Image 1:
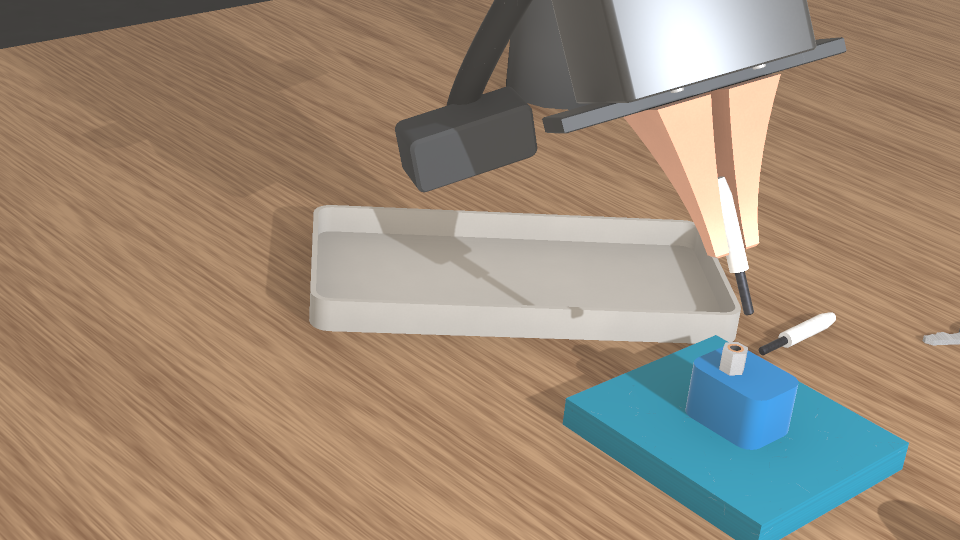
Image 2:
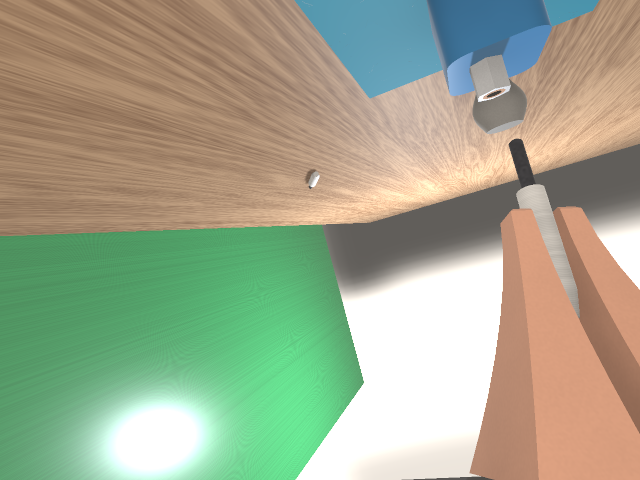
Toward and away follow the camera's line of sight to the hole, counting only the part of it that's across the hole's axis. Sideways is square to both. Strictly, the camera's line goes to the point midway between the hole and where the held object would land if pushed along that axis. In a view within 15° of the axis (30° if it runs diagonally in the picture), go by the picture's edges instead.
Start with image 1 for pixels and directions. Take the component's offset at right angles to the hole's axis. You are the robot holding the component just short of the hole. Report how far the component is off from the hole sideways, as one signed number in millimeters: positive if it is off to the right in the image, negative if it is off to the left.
+2.7 mm
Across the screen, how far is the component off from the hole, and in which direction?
2.7 mm to the right
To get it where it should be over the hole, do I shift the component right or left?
left
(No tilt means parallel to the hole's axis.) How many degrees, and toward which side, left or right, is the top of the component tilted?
23 degrees, left
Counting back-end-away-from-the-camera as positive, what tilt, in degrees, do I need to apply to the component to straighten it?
-12 degrees
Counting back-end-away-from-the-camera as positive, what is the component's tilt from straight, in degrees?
12 degrees
